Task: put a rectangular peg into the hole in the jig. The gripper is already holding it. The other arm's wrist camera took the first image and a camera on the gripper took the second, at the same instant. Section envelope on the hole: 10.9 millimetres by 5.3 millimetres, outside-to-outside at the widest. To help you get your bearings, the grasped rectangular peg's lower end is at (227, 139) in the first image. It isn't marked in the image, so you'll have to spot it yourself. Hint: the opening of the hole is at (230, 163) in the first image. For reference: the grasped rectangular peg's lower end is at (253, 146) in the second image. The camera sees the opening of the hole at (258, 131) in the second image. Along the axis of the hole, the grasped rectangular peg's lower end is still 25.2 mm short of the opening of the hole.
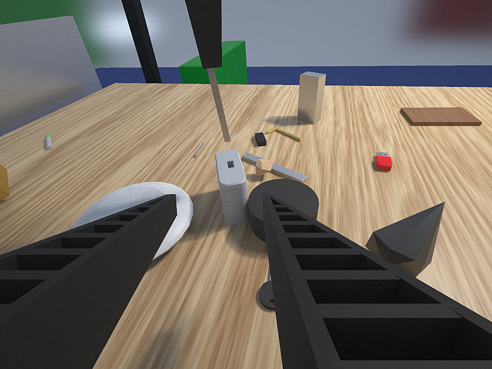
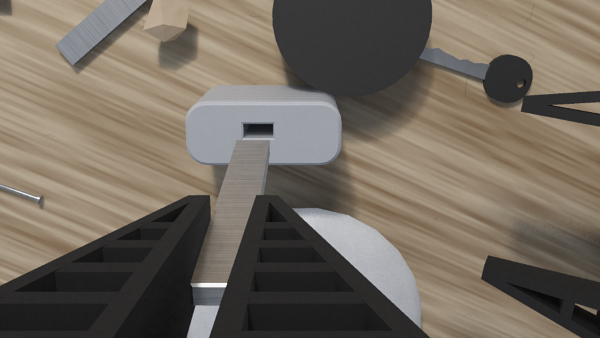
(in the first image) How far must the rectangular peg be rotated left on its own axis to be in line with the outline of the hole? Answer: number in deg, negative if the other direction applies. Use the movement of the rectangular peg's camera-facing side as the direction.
0
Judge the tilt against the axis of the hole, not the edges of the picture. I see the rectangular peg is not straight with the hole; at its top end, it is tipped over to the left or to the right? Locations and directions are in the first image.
It is tipped to the left.
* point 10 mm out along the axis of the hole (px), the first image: (229, 154)
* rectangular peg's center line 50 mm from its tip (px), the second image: (238, 210)
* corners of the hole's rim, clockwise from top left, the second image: (243, 124), (273, 124), (273, 138), (243, 138)
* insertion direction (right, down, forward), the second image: [0.00, -0.26, 0.97]
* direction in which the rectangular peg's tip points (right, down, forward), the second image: [0.01, -0.35, 0.94]
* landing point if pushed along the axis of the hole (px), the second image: (258, 131)
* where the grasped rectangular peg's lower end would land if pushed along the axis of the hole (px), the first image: (230, 163)
